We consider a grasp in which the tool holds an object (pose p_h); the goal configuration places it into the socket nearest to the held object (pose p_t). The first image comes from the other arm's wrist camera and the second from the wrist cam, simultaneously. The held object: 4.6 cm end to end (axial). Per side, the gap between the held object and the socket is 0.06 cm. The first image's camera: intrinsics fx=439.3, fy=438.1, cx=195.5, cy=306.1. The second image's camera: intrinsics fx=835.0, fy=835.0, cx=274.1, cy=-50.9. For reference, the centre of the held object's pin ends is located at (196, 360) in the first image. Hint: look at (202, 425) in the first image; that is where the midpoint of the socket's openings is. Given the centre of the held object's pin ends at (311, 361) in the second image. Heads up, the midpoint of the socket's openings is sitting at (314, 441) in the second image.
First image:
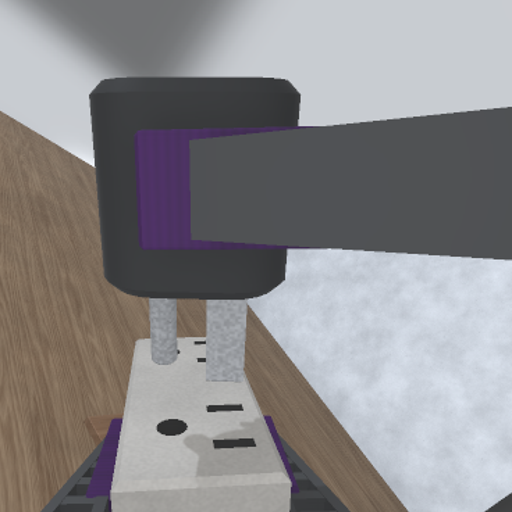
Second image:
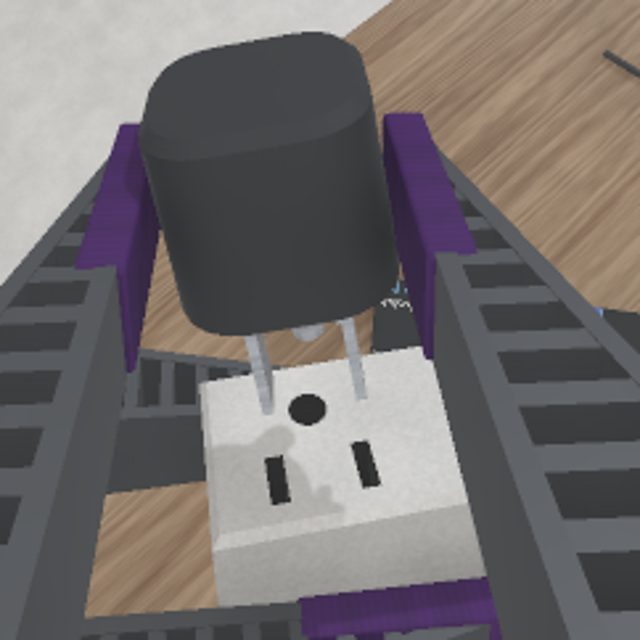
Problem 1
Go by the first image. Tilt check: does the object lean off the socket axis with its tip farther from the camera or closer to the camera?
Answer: farther
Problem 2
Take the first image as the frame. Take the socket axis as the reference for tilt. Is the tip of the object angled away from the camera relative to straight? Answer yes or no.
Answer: yes
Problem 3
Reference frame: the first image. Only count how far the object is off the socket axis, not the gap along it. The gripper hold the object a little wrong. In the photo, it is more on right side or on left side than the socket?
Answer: Left side
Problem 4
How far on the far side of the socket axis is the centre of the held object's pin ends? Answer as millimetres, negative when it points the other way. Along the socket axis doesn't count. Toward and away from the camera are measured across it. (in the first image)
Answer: 0.4
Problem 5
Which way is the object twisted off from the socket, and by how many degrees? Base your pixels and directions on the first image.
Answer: Clockwise, 7.1°
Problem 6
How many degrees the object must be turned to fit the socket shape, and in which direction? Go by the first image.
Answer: 7.1° counterclockwise
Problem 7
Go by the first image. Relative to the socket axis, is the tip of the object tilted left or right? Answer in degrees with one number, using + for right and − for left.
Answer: -0.8
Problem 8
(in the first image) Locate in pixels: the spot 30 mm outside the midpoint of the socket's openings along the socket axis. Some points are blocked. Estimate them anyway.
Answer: (201, 272)
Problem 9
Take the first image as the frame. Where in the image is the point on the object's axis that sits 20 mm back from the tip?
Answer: (196, 256)
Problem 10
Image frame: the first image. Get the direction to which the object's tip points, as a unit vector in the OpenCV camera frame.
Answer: [0.00, 0.92, 0.39]
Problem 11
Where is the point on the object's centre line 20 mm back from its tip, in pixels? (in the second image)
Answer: (287, 246)
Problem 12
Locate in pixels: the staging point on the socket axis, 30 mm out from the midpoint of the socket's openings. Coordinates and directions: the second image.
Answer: (303, 268)
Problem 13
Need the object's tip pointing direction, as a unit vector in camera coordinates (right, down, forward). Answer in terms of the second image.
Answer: [0.18, 0.94, 0.30]
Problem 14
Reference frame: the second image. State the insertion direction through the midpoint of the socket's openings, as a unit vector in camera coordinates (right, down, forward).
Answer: [0.07, 0.96, 0.29]
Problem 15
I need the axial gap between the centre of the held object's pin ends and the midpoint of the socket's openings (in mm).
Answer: 13.3
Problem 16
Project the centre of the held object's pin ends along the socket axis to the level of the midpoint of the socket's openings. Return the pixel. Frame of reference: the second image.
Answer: (316, 434)
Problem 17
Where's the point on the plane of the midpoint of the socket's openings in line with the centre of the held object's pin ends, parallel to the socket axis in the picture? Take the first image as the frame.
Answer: (196, 424)
